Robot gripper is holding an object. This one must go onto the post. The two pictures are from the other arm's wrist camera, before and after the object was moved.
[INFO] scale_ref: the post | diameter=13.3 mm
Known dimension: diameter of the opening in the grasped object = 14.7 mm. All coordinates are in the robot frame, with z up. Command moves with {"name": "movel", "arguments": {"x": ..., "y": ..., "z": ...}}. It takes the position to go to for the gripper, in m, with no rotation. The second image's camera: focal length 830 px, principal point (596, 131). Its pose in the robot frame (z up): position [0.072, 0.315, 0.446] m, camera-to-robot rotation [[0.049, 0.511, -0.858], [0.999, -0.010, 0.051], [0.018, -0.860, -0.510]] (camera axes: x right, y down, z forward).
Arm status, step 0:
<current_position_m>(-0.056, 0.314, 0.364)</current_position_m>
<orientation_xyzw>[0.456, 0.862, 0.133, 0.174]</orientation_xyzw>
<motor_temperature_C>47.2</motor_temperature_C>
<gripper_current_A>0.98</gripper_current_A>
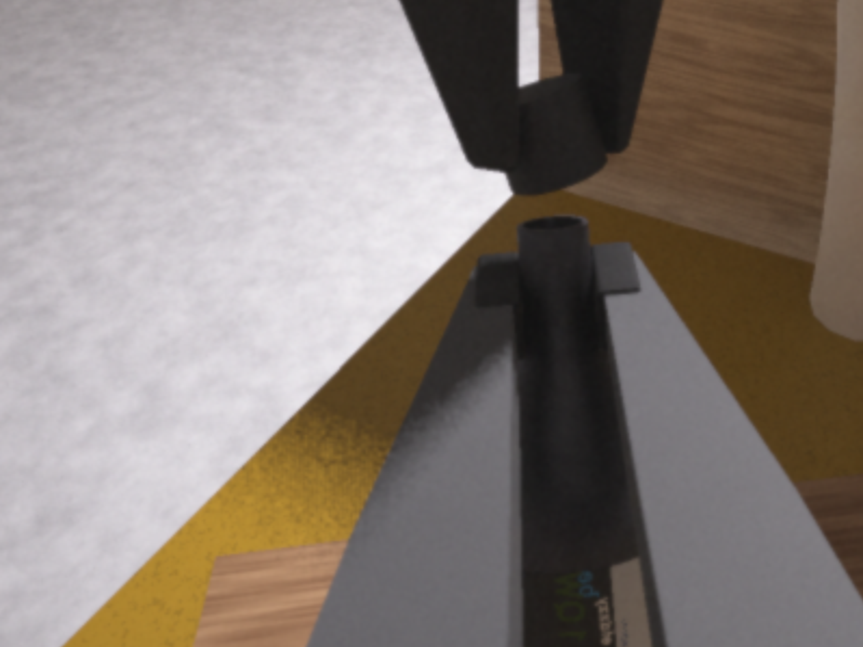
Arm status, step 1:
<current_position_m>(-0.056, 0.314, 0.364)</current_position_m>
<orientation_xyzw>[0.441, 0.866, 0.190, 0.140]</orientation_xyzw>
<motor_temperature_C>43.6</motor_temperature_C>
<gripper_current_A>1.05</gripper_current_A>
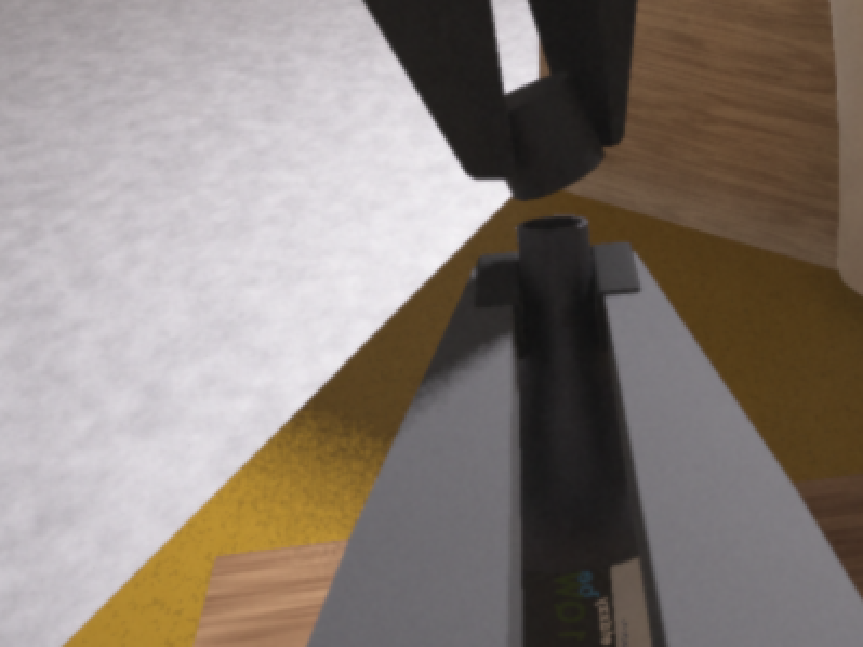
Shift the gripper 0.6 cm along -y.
{"name": "movel", "arguments": {"x": -0.056, "y": 0.308, "z": 0.364}}
